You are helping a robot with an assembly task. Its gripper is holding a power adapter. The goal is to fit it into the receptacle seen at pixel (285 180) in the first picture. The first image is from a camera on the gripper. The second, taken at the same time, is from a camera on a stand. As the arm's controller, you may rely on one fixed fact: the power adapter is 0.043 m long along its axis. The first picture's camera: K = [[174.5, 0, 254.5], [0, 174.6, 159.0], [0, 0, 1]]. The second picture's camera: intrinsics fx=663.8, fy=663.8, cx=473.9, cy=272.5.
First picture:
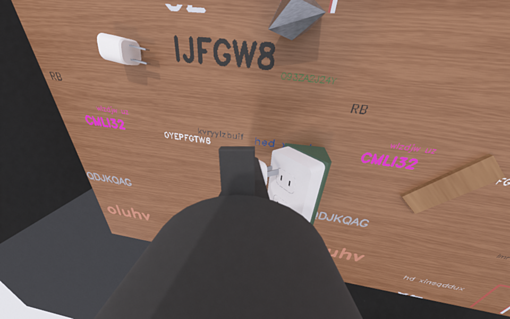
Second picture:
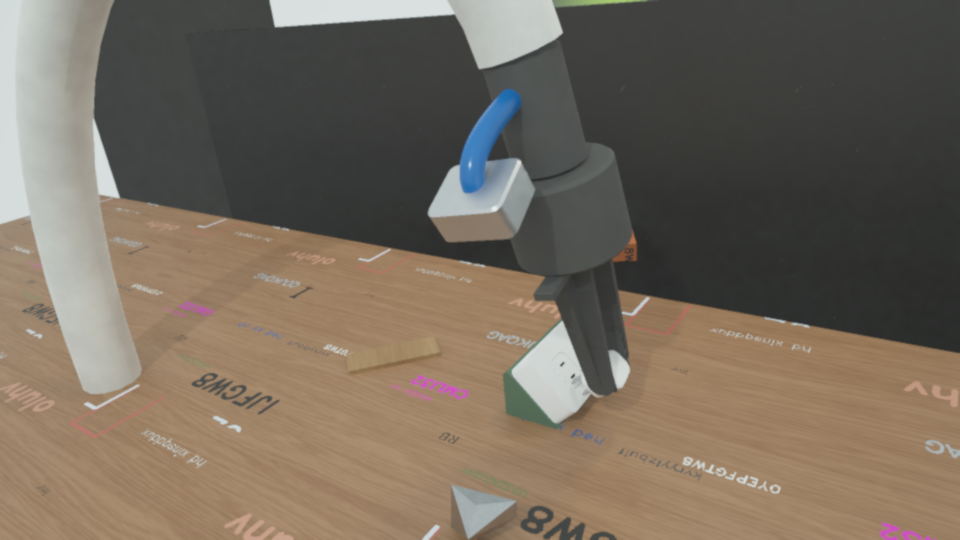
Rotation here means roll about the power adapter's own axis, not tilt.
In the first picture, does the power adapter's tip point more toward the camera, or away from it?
away
